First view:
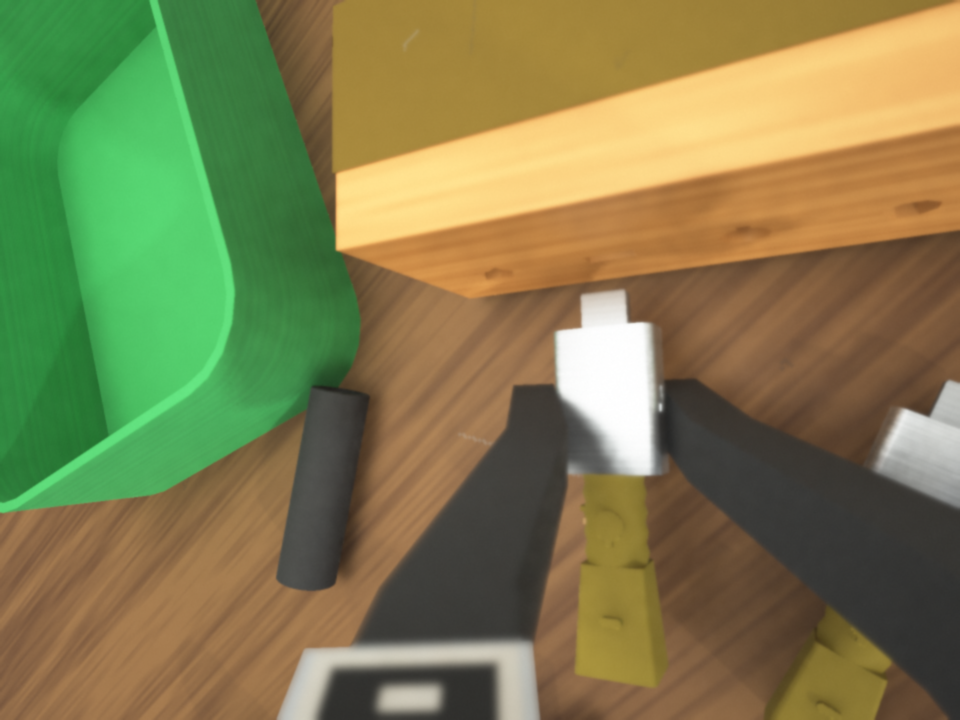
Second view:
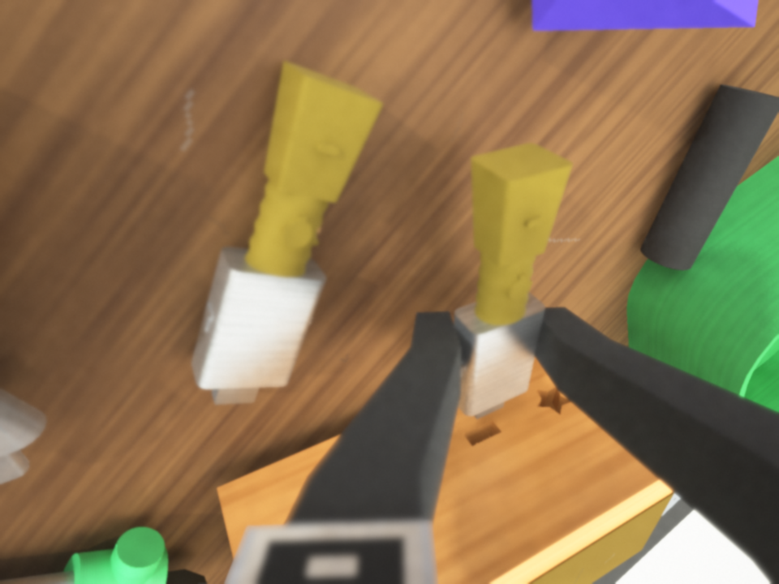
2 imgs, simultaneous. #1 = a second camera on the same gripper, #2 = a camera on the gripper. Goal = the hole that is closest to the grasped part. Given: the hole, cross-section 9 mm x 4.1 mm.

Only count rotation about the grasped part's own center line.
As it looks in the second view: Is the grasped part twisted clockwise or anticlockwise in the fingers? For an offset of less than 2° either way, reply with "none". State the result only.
Anticlockwise

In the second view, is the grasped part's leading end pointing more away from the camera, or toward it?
Away

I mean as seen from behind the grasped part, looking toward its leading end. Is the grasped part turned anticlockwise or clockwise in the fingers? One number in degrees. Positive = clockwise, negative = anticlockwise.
-26
